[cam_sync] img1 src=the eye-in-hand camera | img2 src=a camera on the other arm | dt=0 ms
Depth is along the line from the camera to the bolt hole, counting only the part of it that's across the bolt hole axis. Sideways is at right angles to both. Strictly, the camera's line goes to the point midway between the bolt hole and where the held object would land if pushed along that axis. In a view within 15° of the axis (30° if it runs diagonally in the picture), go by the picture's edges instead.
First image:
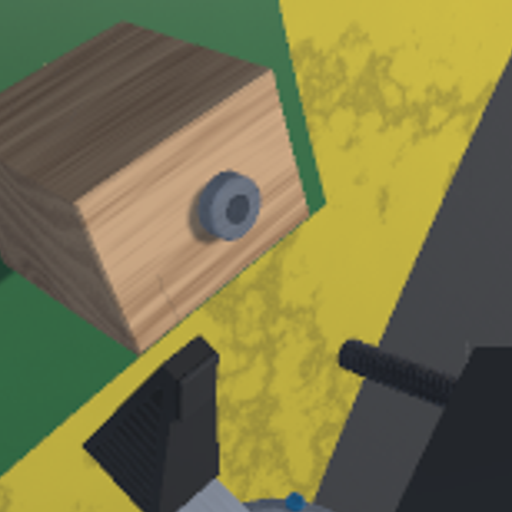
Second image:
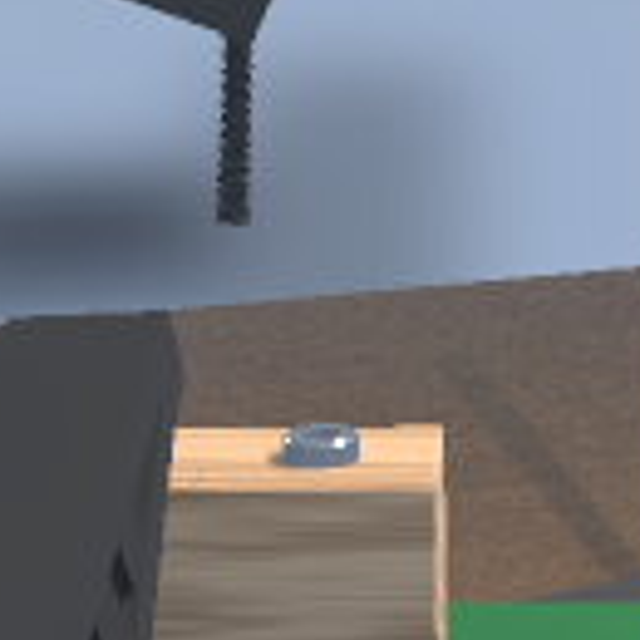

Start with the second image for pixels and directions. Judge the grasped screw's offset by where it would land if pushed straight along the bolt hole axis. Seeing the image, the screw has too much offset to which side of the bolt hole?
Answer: The left
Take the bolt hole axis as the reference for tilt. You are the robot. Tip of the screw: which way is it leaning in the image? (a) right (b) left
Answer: b
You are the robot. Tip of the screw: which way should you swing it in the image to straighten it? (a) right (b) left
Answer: a
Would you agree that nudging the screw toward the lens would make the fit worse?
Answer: Yes
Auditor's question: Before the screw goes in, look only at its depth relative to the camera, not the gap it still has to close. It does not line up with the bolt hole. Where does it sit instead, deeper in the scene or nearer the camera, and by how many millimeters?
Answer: Nearer the camera, 5.0 mm
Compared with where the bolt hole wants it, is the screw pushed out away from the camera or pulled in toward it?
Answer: Pulled in
